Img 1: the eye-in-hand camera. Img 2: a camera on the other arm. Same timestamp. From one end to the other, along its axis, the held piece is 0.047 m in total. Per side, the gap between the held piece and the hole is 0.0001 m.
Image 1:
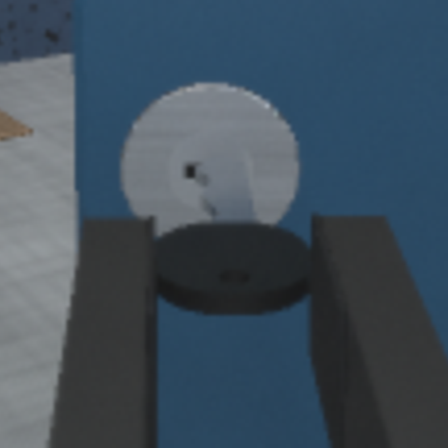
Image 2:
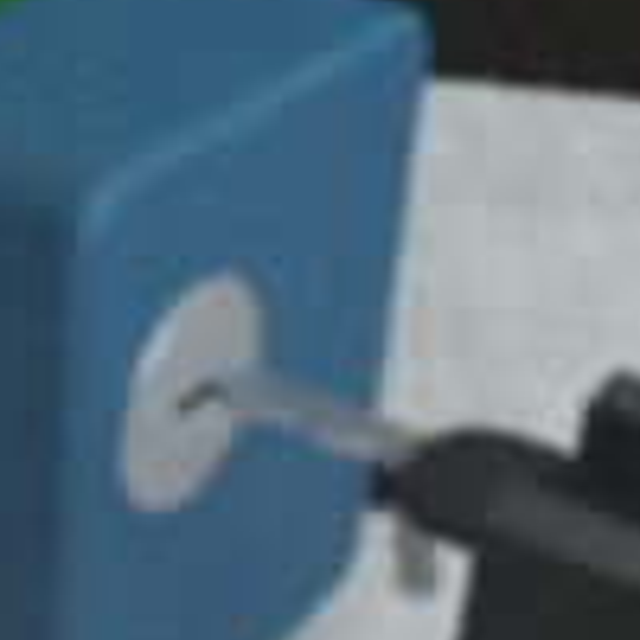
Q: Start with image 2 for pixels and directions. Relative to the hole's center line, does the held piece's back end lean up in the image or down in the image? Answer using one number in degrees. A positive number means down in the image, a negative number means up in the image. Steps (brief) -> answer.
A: Tip at [218, 382]
30 mm back along its center line: [443, 470]
If it were straight, that would be at [443, 470]
The difference has a component of 0.0 px down in the image
At about 8.87 px/mm, that's 0.0 / 8.87 = 0.0 mm
Its back end leans asin(0.0 / 30) = 0° that way
So: 0
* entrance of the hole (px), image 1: [210, 171]
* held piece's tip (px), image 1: [218, 162]
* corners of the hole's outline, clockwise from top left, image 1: [184, 164], [236, 164], [235, 177], [184, 177]
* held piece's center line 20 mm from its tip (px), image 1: [224, 213]
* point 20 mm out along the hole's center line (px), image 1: [215, 222]
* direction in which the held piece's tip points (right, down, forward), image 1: [0.01, -0.28, 0.96]
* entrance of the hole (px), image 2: [195, 397]
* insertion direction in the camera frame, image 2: [-0.86, -0.36, 0.37]
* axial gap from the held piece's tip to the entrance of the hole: 2.2 mm
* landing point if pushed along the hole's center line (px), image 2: [202, 376]
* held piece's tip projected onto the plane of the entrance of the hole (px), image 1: [218, 157]

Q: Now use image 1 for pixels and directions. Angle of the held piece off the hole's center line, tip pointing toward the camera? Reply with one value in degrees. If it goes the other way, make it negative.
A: 0
